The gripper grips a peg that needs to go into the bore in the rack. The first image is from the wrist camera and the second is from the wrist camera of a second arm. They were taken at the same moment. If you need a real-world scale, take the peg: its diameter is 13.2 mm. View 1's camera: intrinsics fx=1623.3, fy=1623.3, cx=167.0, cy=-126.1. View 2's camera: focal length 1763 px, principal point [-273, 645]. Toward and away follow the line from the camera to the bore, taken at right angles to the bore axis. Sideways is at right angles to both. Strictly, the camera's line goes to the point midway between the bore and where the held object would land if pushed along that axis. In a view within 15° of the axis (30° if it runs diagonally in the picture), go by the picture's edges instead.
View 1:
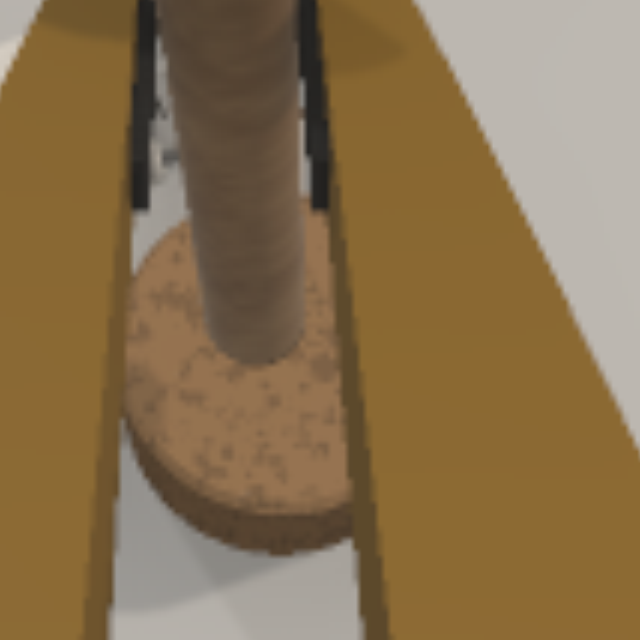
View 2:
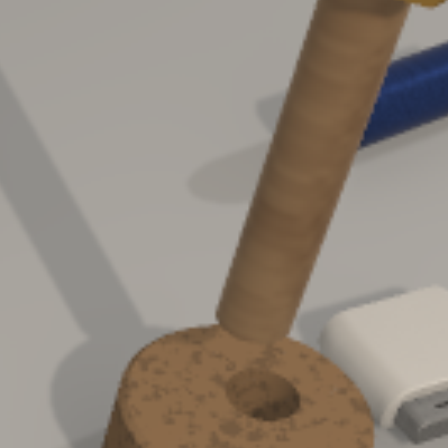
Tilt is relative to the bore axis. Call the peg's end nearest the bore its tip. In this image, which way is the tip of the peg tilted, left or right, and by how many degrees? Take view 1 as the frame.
Right, 2 degrees
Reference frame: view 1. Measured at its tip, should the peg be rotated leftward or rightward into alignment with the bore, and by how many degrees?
Leftward, 2°
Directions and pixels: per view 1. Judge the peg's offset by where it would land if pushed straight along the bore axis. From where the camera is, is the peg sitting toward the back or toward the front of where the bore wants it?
front
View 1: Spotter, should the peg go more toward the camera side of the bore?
No
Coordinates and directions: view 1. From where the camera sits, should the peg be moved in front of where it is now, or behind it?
behind
